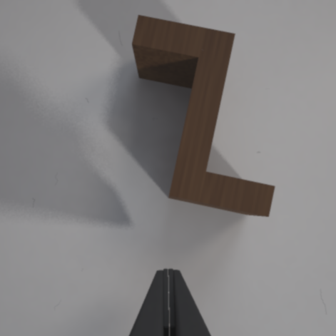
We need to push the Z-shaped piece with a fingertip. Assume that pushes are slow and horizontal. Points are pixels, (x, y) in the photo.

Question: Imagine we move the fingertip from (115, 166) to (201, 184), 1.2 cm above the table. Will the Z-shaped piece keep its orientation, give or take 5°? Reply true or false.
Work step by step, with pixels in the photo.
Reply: In the photo, it goes mostly right.
The center of mass is at (198, 124).
The push's line passes below the center of mass.
Pushing right, below the center of mass, turns it counterclockwise.
Answer: false
